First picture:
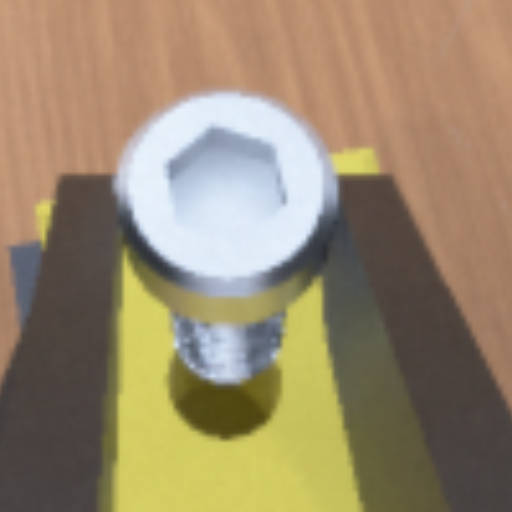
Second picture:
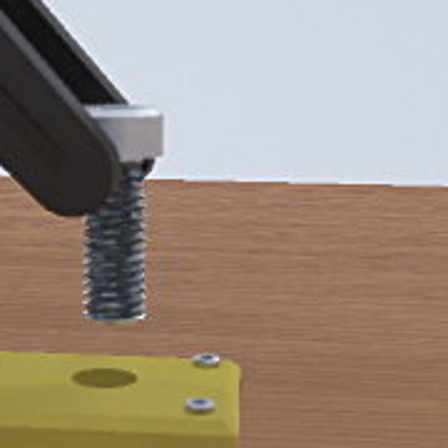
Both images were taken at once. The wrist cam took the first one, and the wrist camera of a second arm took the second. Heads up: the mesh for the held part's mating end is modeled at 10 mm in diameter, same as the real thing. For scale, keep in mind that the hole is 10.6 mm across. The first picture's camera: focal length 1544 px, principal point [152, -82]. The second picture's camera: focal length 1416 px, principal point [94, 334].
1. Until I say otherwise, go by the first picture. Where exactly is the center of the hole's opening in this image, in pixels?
[224, 380]
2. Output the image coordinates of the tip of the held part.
[228, 327]
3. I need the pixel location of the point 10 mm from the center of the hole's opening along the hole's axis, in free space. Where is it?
[229, 345]
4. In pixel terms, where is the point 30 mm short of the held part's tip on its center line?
[226, 197]
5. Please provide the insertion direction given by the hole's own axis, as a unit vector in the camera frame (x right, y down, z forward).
[0.00, 0.56, 0.83]
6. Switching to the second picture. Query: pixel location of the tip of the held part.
[114, 318]
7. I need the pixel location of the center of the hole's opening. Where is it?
[104, 378]
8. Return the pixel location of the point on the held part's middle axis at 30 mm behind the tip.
[112, 124]
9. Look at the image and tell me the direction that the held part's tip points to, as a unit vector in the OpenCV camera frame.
[0.01, 0.98, 0.21]
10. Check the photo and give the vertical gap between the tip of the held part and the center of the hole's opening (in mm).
9.9 mm
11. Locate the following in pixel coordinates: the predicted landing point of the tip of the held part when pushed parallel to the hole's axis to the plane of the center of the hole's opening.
[114, 378]
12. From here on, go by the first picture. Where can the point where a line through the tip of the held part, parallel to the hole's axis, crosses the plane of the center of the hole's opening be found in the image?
[223, 363]
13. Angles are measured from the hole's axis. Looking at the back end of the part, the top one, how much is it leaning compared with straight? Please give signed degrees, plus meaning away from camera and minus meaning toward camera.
-2.2°
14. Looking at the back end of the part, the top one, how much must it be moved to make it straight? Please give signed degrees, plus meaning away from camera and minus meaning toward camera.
+2.2°
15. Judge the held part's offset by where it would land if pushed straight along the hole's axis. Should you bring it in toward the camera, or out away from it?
In toward the camera
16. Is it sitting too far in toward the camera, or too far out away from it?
Too far out away from it
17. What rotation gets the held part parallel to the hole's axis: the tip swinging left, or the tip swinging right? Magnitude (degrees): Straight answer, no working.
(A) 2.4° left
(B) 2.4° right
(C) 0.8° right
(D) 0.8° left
A
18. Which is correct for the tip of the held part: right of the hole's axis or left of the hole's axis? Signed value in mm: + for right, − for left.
-0.3
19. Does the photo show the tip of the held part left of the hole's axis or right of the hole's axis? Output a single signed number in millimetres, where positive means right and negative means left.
-0.3
